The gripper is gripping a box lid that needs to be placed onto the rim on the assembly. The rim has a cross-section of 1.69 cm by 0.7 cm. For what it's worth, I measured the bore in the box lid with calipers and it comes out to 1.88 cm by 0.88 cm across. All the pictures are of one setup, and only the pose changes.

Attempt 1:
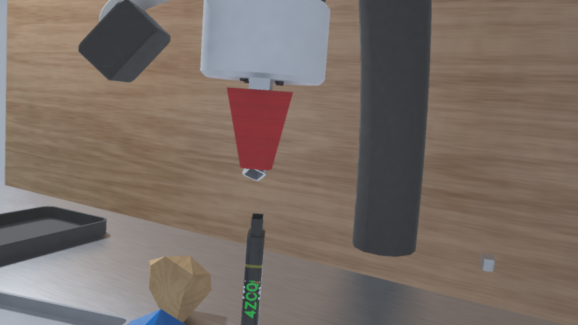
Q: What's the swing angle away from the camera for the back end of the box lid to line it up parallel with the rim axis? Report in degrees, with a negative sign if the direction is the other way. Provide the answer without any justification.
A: -26
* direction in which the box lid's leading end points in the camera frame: [-0.34, 0.88, -0.34]

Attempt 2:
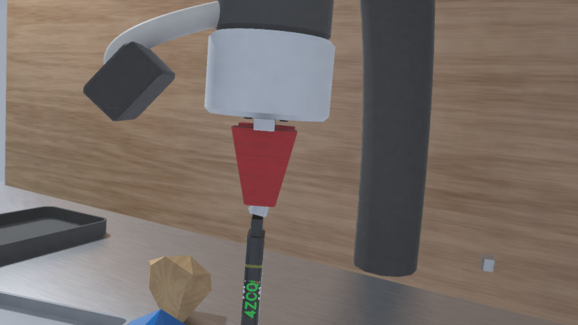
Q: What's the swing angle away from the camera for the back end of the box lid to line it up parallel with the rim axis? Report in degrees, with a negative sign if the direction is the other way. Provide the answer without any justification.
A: 7
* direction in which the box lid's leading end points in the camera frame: [-0.28, 0.93, 0.23]

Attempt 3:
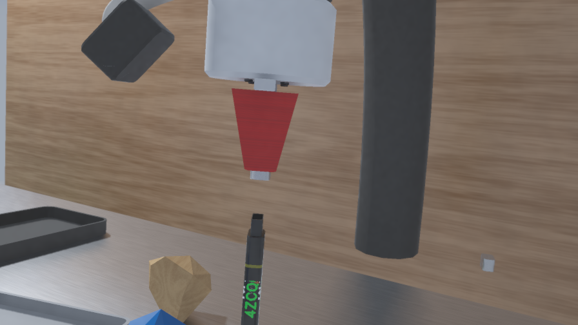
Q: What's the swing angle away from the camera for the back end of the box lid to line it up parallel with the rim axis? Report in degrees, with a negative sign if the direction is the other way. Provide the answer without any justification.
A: 0
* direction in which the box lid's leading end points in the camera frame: [-0.08, 0.99, 0.12]

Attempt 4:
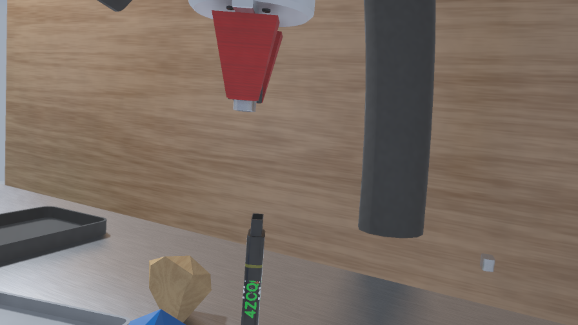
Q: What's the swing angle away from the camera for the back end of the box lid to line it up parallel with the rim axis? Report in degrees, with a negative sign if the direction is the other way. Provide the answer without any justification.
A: -3
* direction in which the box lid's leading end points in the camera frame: [-0.08, 1.00, 0.06]

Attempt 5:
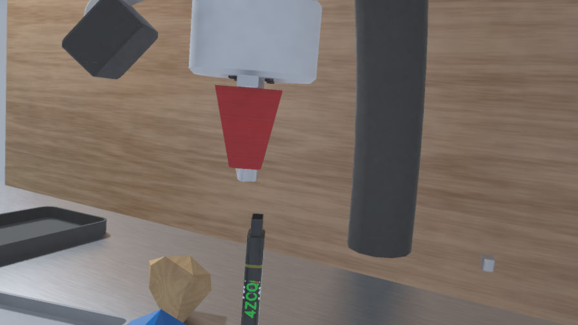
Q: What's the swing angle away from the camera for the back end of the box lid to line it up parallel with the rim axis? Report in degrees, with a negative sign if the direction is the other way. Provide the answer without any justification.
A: 15
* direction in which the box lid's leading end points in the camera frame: [-0.08, 0.92, 0.38]

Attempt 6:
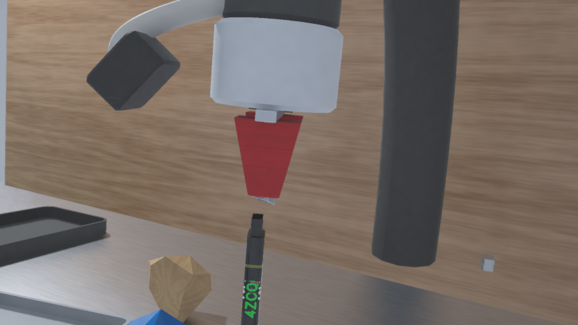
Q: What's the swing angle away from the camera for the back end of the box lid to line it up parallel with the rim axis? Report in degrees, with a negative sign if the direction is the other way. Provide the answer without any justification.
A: -14
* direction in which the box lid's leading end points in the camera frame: [-0.30, 0.95, -0.13]
